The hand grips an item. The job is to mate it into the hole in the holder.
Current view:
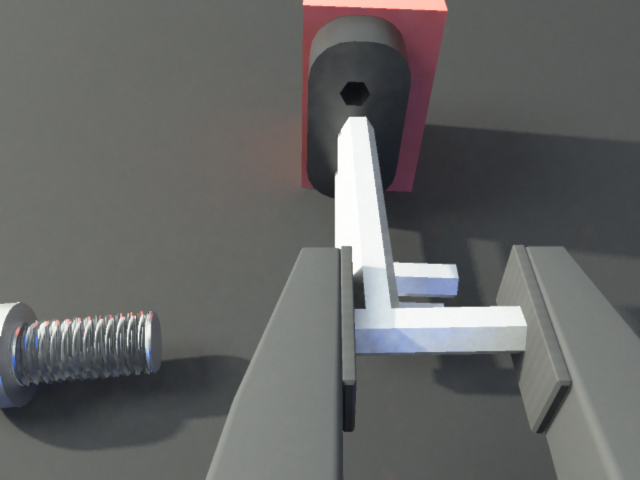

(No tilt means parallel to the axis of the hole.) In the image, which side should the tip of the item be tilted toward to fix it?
Right
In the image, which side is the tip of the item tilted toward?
Left
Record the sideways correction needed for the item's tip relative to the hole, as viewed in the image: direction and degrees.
Right, 2°
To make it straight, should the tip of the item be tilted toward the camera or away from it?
The tip should be tilted 4° toward the camera.
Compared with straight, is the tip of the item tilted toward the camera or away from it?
The tip is tilted 4° away from the camera.
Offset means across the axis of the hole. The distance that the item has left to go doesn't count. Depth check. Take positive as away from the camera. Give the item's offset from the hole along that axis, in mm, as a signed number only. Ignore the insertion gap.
-2.8
